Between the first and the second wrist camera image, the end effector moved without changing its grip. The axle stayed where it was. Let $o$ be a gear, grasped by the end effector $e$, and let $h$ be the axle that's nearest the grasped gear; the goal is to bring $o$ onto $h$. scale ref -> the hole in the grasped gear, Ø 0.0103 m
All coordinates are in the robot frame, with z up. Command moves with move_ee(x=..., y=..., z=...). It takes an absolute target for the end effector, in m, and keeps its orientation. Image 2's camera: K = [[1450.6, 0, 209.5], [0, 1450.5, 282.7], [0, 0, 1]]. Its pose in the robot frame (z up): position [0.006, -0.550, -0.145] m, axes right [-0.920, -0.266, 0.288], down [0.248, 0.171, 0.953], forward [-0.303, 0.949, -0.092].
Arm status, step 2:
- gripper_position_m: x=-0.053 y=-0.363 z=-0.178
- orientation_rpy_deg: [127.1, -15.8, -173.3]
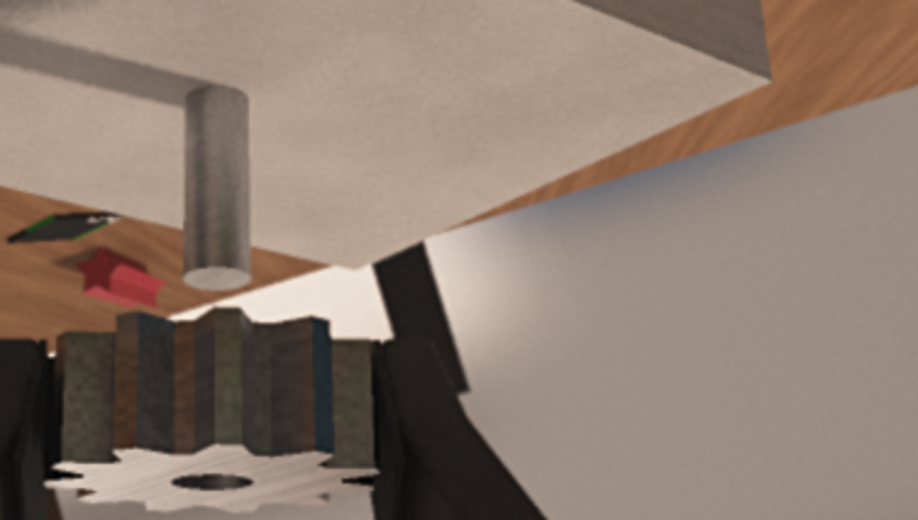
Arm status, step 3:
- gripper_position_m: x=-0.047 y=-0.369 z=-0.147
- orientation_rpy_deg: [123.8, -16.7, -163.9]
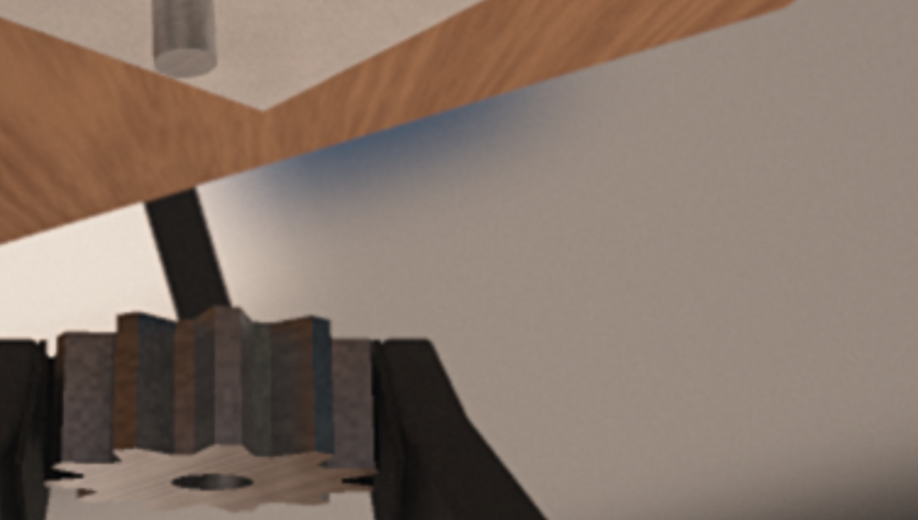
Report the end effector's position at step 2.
x=-0.053 y=-0.363 z=-0.178
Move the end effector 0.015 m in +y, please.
move_ee(x=-0.047, y=-0.354, z=-0.147)
